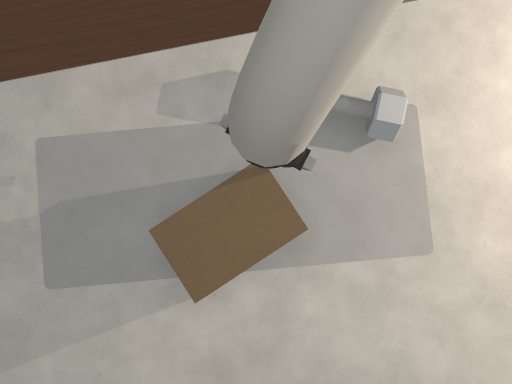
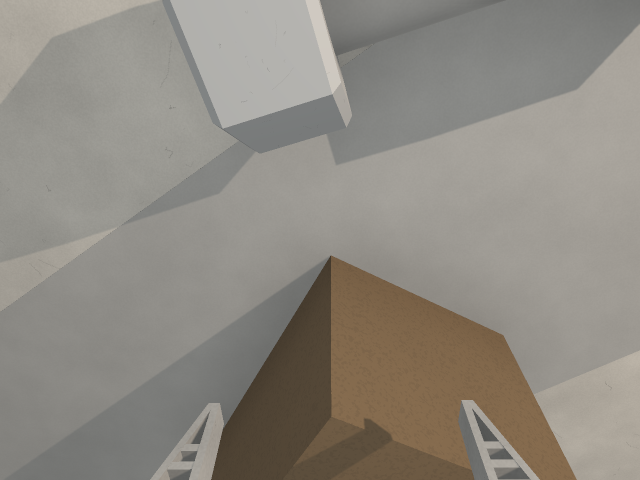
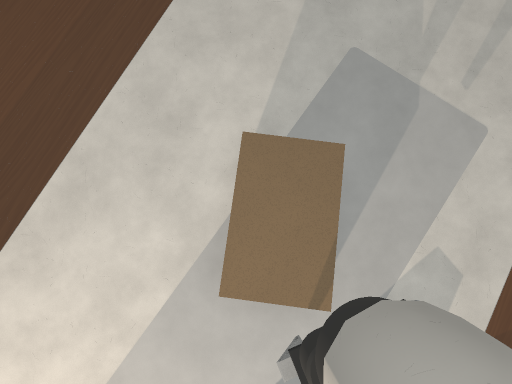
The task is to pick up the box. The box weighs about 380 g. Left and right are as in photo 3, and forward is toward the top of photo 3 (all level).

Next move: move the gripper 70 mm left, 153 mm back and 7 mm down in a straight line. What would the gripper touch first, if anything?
Nothing
